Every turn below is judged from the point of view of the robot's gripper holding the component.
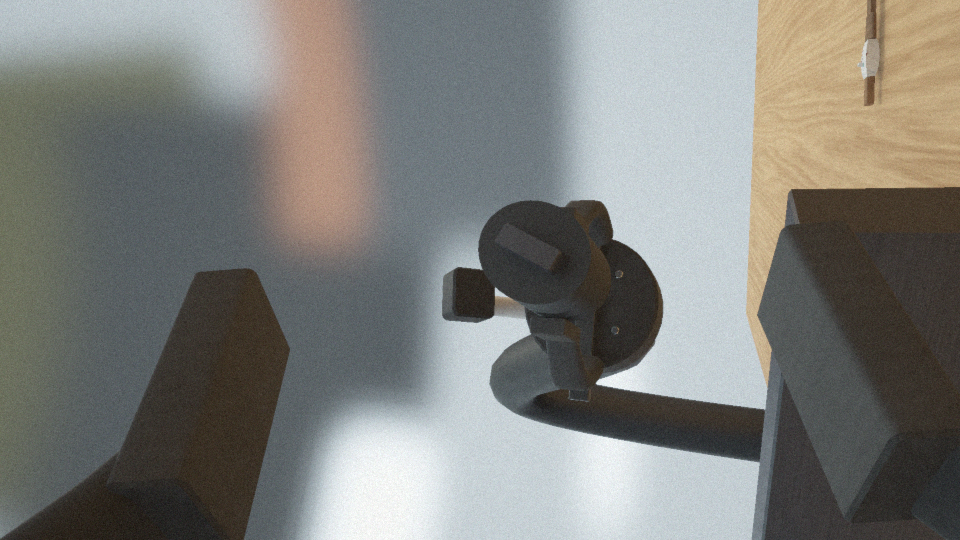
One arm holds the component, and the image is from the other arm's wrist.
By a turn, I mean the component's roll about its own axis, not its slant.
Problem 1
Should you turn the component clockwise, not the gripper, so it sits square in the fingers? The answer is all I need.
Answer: Yes
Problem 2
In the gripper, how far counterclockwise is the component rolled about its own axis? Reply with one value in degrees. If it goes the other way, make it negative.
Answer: +26.0
